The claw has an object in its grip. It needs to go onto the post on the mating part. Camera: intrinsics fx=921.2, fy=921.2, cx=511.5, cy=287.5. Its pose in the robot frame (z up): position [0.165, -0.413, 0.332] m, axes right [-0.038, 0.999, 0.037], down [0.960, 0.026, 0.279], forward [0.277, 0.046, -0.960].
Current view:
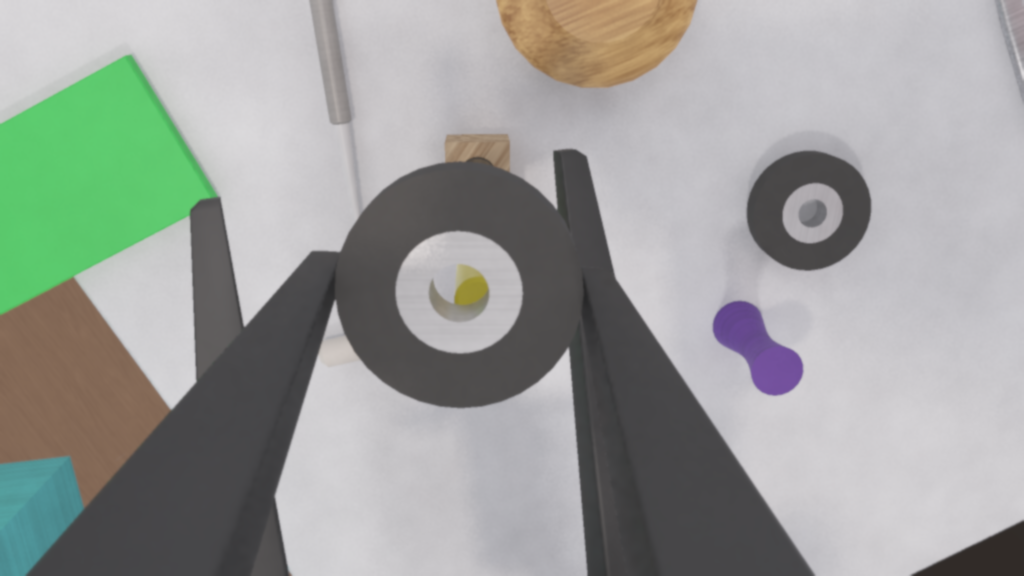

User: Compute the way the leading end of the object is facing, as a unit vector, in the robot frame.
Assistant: [0.00, 0.04, -1.00]
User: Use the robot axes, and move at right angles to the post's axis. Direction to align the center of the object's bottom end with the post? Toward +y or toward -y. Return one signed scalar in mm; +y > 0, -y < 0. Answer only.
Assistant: 3.1
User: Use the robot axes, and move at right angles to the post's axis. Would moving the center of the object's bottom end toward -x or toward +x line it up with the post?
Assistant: +x
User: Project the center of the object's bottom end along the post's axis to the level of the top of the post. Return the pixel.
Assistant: (462,276)
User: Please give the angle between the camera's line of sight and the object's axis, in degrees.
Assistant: 16
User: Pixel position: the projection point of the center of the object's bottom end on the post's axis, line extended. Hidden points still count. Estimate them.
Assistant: (478,302)
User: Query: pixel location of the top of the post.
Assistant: (478,301)
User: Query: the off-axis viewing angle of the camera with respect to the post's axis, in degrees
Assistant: 17
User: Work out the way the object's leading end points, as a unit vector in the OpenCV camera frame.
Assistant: [0.00, -0.28, 0.96]
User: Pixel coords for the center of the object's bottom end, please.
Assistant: (462,277)
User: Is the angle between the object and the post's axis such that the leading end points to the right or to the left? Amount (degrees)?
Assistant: 2 degrees right
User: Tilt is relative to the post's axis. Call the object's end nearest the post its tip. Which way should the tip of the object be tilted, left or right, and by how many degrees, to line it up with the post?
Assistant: Left, 2 degrees
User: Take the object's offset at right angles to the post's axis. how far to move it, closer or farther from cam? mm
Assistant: farther, 4.8 mm
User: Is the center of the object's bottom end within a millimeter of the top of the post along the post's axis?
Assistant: Yes
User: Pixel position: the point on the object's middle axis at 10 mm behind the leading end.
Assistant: (459,292)
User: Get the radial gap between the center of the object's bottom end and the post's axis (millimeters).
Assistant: 5.7
